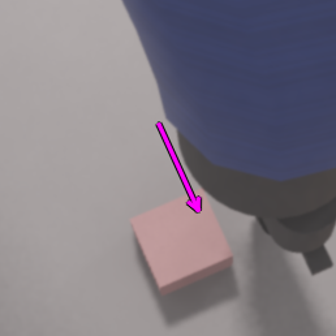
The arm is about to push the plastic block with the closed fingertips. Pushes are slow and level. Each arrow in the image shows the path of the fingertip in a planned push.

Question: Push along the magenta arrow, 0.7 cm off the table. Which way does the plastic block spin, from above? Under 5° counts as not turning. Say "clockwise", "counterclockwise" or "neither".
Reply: clockwise
